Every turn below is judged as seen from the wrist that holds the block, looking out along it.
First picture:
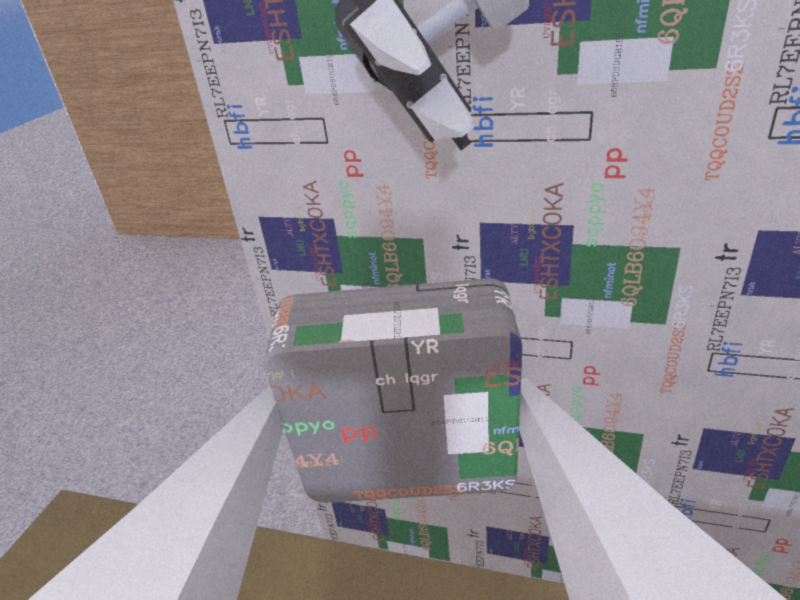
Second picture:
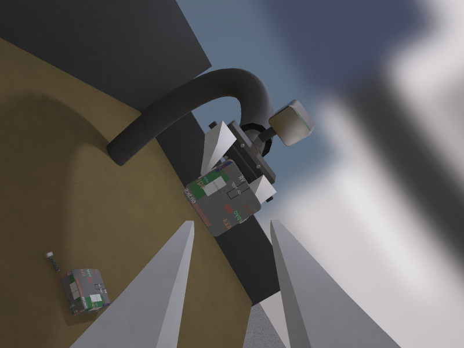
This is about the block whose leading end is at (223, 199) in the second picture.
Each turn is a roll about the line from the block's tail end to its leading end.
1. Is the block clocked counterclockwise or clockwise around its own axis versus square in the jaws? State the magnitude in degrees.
5 degrees counterclockwise
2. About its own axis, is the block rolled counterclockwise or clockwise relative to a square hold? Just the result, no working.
Counterclockwise
